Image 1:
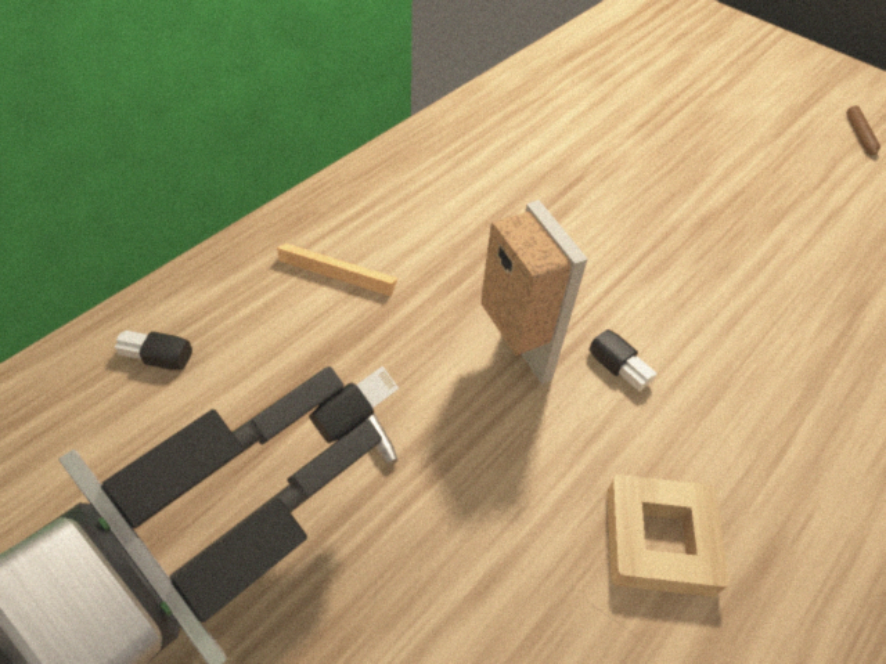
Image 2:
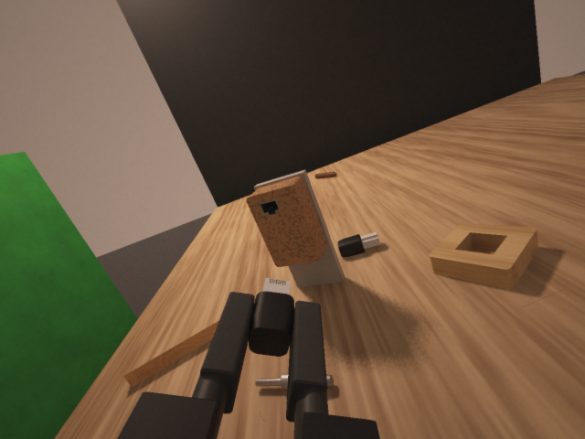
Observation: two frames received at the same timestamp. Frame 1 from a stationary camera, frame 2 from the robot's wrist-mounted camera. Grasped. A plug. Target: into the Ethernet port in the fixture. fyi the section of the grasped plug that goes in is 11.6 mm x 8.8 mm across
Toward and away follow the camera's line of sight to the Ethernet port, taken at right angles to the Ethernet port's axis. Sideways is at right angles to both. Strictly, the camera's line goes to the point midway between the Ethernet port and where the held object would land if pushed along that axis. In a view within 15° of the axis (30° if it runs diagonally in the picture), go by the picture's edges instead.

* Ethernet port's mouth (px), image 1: (505, 259)
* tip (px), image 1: (388, 378)
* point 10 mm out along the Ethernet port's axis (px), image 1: (486, 265)
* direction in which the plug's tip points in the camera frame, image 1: [0.73, -0.53, 0.44]
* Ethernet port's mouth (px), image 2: (269, 207)
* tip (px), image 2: (277, 285)
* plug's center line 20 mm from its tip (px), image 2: (273, 313)
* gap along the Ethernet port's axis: 70.4 mm
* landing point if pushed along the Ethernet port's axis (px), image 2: (314, 219)
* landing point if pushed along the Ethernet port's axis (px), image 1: (531, 325)
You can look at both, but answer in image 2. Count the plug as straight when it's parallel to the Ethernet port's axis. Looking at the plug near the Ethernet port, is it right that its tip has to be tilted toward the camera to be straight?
Yes
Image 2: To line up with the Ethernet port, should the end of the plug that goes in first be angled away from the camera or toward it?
toward
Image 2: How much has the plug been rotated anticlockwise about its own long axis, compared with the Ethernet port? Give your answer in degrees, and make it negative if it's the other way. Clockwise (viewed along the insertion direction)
-29
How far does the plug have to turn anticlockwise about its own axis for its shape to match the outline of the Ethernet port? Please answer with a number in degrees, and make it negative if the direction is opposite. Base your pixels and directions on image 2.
+29
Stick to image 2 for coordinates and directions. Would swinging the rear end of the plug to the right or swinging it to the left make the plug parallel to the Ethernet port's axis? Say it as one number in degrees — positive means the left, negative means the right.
+11
